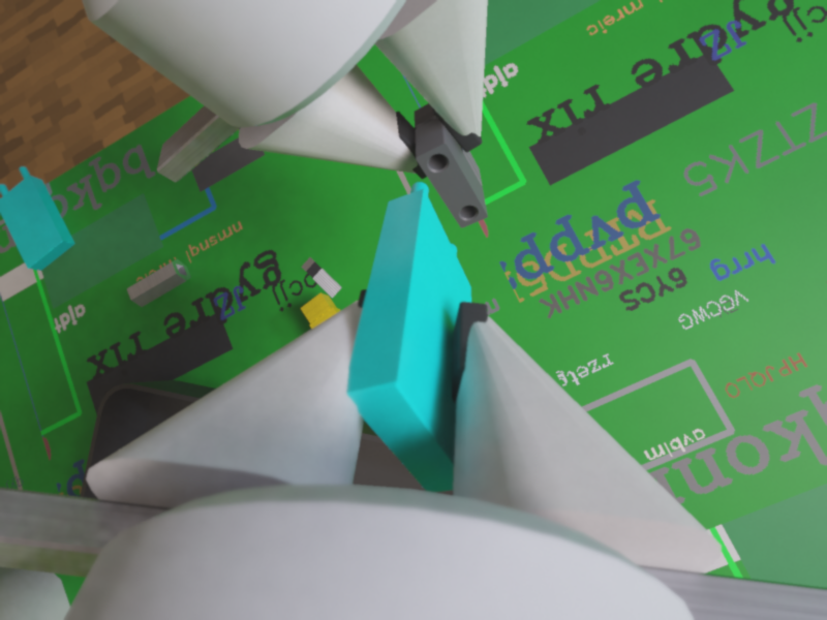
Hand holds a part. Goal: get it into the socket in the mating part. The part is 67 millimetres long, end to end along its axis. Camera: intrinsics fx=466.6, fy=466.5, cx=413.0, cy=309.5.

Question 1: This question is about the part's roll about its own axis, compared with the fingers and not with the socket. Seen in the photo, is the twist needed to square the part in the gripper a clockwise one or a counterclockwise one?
It's a clockwise twist.
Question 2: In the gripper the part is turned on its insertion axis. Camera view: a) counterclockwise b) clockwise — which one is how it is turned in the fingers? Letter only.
a
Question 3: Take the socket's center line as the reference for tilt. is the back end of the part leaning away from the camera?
no
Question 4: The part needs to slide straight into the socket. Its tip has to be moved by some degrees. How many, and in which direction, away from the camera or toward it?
10 degrees, toward the camera.
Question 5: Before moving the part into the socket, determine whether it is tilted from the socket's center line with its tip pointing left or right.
right
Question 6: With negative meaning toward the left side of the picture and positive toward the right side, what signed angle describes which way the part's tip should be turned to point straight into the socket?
-5°
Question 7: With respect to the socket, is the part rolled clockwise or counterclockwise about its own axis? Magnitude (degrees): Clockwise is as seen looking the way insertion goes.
5° clockwise
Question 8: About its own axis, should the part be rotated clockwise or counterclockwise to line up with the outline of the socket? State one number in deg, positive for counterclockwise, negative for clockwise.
5
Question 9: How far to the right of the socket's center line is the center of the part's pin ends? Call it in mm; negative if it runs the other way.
-5.9
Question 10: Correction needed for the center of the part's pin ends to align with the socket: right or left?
right
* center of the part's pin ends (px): (435,220)
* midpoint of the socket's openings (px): (454,189)
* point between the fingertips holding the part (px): (421,314)
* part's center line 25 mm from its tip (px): (429,279)
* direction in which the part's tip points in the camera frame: [0.08, -0.67, 0.73]
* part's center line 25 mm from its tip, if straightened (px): (440,293)
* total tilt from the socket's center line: 12°
